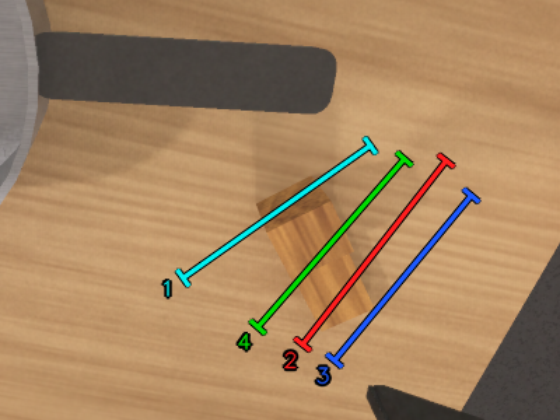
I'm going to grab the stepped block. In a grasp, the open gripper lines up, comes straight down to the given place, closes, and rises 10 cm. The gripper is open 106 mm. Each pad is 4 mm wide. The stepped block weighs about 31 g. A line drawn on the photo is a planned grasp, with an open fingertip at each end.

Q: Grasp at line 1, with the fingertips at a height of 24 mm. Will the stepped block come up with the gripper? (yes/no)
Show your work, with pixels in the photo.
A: Open fingertips: [183, 278] and [370, 145]
Way in: clear.
The fingers overlap it by 15 mm from their tips.
Width at the pads: 29 mm
Once gripped, the pads press on it about 15° from head-on.
Weight: about 31 g
Center of mass: [311, 246], 29 mm horizontally from the middle of where it's gripped
The pads can hold that.
Answer: yes
